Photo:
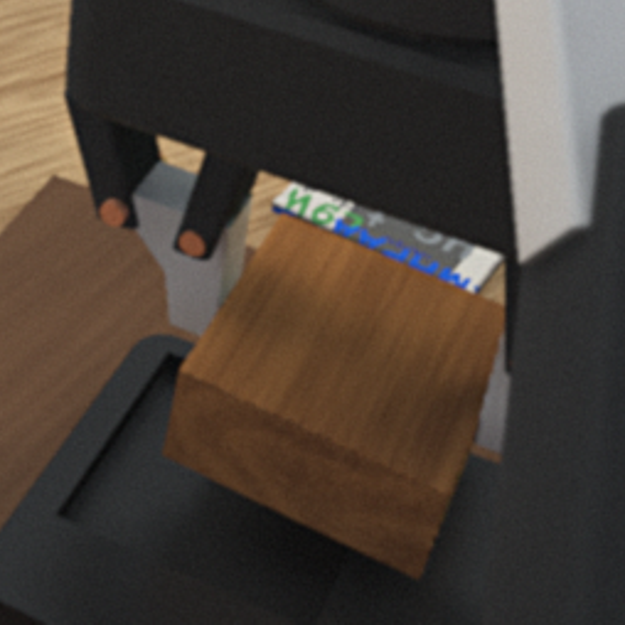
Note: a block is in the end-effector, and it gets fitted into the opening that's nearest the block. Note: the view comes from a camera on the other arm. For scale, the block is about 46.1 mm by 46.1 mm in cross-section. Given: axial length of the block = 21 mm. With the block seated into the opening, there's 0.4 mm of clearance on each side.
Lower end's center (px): (333, 424)
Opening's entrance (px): (233, 478)
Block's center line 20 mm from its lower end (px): (356, 344)
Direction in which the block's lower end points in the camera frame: [-0.11, 0.83, 0.54]
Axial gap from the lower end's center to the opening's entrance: 10 mm
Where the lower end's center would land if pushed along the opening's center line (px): (325, 466)
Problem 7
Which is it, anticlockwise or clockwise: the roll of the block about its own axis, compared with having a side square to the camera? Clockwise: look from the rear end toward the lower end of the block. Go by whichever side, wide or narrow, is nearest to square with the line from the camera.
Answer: Clockwise
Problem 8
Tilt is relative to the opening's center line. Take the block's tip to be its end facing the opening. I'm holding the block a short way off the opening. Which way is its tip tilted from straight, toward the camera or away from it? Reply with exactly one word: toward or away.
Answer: away
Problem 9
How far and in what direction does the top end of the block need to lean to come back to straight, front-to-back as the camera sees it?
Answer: 3° away from the camera
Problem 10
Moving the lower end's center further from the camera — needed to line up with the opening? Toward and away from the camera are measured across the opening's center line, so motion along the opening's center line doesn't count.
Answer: No
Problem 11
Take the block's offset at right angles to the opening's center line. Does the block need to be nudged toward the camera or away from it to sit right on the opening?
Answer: Toward it
